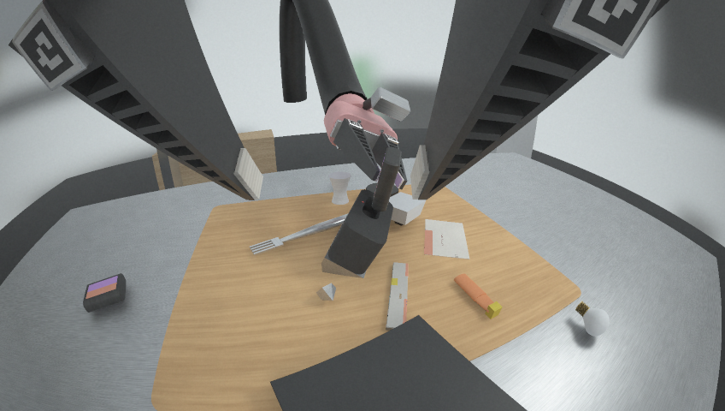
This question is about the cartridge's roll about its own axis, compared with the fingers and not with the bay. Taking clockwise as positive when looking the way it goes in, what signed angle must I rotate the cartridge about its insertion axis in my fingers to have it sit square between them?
-24°

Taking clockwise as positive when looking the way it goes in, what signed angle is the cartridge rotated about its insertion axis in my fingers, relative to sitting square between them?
24°

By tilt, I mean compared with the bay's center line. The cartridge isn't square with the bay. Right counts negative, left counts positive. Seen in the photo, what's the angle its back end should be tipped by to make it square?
-12°

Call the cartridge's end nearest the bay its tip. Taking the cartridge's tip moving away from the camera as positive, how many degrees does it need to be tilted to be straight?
-9°

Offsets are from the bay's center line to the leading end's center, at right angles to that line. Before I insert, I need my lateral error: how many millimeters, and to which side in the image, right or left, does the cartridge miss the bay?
3.2 mm, right
